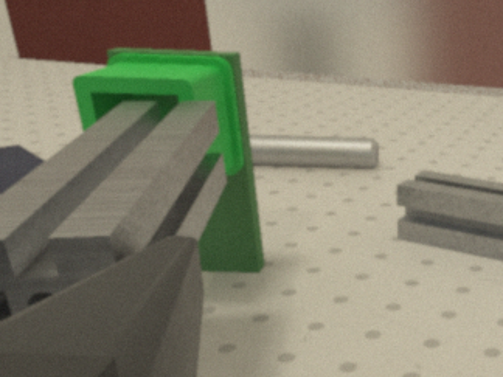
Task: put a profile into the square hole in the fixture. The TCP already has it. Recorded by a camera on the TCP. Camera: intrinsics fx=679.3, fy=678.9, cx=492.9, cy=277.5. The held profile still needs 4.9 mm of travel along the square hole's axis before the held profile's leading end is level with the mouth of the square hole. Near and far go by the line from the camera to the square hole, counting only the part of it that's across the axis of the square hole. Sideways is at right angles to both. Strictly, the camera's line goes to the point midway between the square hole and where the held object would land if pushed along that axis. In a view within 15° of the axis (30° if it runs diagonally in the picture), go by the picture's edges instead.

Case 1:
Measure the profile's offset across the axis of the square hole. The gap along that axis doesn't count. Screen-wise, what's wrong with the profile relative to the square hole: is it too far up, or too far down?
It's too far down on the screen.

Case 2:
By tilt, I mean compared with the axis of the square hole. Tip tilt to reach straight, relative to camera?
8° toward the camera.

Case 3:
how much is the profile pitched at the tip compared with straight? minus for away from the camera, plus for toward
-8°

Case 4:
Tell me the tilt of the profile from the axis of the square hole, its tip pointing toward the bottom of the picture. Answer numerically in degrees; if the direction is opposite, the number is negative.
-6

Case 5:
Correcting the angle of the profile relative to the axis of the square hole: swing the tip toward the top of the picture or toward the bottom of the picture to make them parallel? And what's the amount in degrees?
6° down

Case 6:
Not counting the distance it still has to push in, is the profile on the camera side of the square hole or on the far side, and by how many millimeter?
On the camera side, 9 mm.

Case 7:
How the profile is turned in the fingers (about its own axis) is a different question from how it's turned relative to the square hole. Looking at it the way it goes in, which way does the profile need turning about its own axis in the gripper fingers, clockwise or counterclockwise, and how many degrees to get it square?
2° clockwise

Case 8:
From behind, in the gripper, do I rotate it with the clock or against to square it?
with
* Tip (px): (177, 143)
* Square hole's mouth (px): (141, 136)
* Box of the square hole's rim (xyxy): [90, 92, 190, 177]
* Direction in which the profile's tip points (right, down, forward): [-0.19, -0.45, 0.87]
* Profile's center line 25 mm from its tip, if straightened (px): (129, 173)
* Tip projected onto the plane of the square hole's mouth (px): (184, 138)
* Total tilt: 10°
